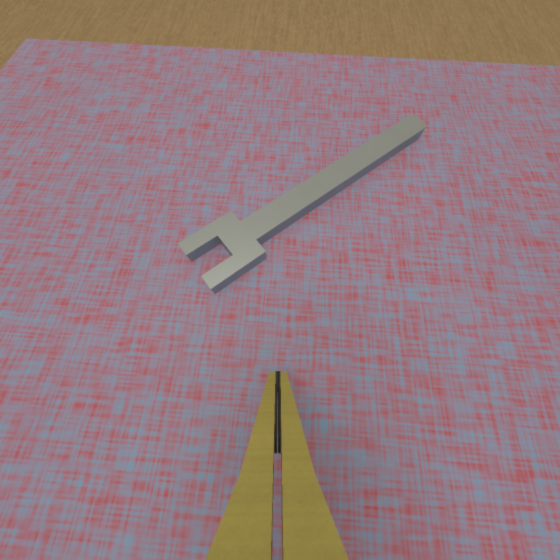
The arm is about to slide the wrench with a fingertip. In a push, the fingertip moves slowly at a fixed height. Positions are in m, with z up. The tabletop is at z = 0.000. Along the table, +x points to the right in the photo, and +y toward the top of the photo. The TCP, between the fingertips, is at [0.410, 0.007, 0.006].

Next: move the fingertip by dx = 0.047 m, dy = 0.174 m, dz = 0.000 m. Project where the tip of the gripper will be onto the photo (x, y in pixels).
[336, 150]

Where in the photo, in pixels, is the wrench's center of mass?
[311, 193]

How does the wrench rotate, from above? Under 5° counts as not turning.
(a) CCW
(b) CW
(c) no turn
a
